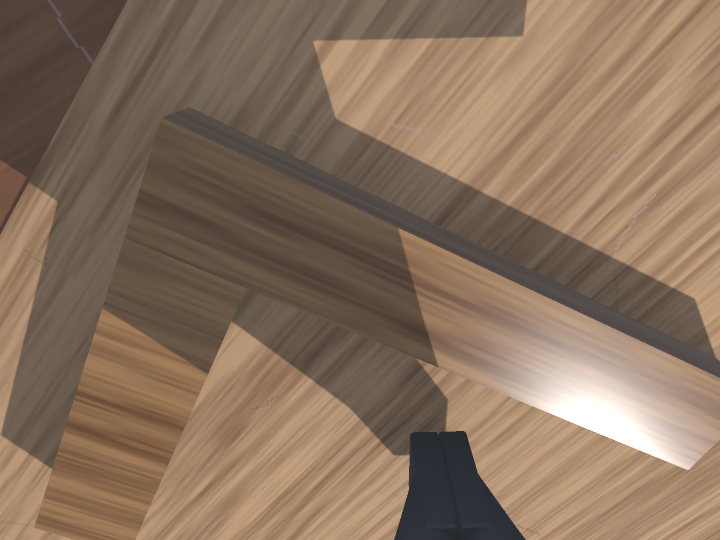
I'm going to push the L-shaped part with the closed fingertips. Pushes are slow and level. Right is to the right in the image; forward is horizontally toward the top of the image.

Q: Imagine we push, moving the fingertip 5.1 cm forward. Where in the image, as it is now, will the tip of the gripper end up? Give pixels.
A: (453, 256)

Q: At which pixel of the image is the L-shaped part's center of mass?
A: (331, 344)

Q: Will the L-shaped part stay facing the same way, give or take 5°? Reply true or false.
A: false
